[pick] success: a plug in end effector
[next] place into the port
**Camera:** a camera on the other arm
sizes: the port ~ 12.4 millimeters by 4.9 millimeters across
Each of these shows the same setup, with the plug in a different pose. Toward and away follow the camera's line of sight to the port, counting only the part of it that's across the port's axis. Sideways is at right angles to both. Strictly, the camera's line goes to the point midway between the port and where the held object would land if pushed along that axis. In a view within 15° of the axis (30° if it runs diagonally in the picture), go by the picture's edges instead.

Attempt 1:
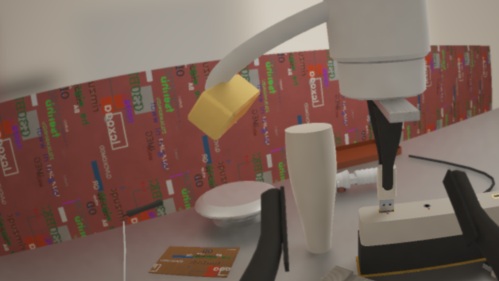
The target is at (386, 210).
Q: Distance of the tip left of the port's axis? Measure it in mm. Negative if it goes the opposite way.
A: 0

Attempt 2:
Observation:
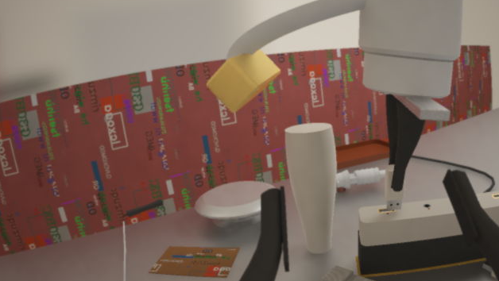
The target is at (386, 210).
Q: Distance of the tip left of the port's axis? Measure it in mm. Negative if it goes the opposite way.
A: -6

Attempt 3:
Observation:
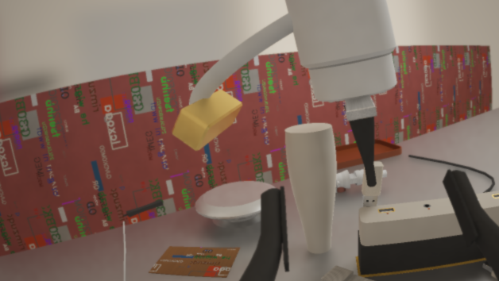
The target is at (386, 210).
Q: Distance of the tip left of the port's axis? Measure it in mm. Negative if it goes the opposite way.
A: 15

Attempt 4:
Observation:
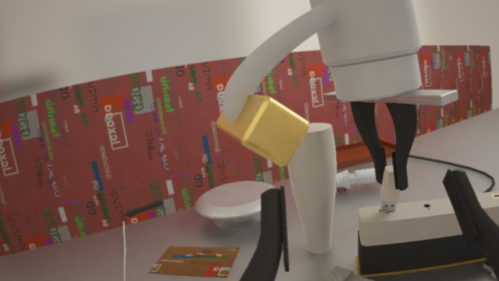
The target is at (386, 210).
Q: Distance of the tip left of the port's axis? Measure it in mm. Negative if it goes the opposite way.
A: -1

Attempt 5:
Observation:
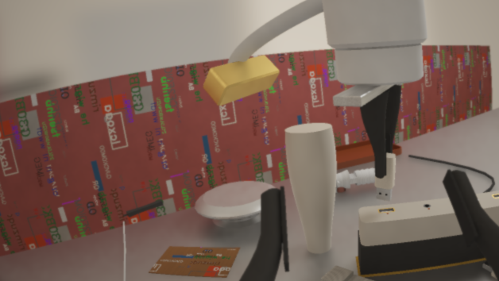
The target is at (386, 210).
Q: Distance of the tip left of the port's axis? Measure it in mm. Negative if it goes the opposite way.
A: 2

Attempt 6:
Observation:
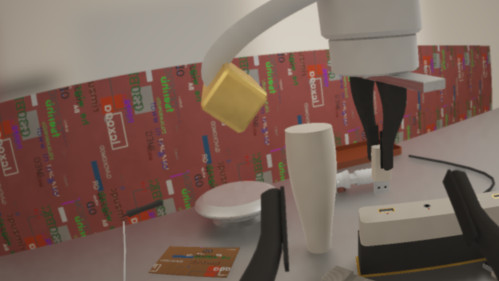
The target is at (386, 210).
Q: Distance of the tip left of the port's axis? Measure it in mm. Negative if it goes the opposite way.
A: 4

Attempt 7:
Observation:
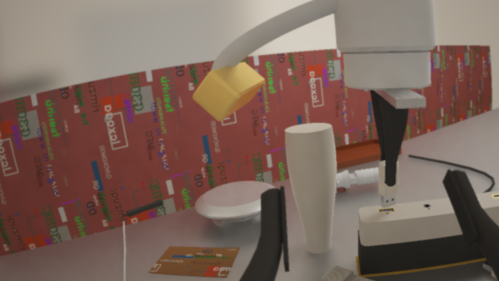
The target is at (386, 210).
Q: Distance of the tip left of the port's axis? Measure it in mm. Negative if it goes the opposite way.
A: -1

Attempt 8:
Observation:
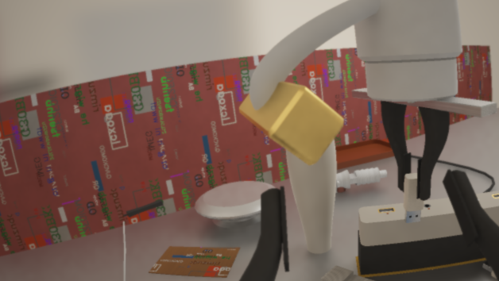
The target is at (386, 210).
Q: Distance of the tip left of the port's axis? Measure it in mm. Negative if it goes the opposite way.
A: -22
